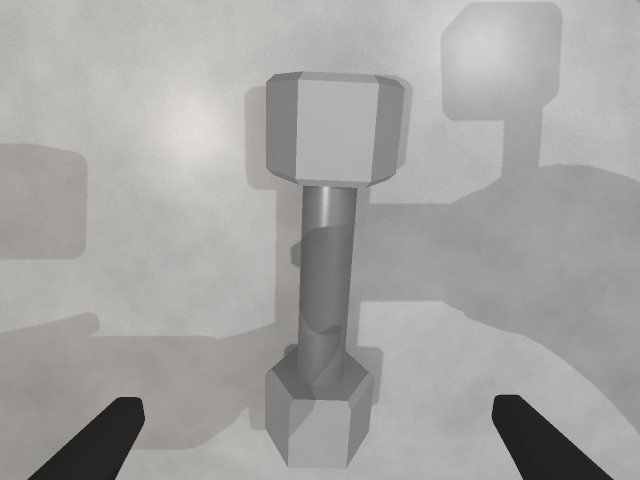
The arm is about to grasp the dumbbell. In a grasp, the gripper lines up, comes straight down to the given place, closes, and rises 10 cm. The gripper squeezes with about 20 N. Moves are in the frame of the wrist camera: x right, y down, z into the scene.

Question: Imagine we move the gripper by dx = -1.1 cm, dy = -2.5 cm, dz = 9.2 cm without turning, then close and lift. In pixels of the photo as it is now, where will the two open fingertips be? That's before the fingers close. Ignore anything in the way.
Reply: (203, 278) and (389, 277)

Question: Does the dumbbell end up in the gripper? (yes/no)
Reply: yes
